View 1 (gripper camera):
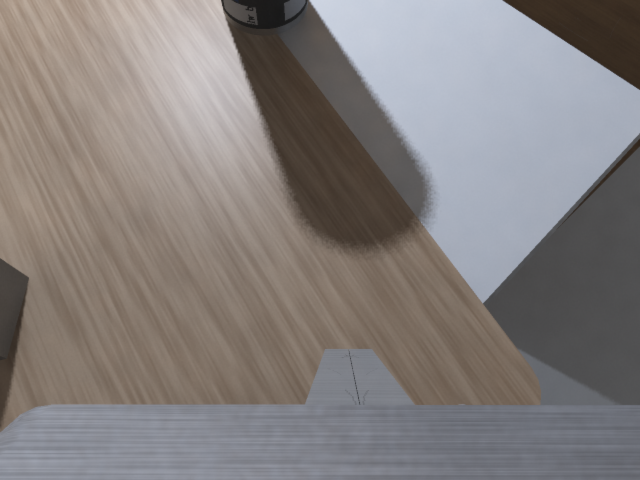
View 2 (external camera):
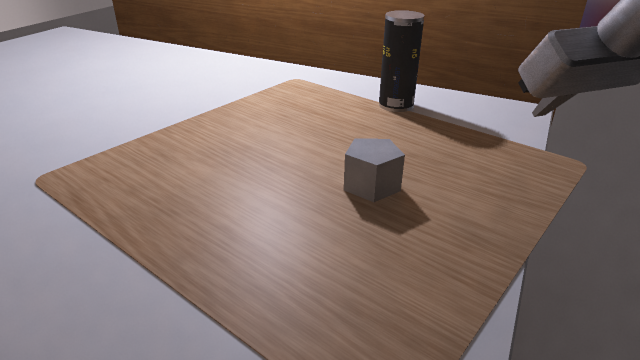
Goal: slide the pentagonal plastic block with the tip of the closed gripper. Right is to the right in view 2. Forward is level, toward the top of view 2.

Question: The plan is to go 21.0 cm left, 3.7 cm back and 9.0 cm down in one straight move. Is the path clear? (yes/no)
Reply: no
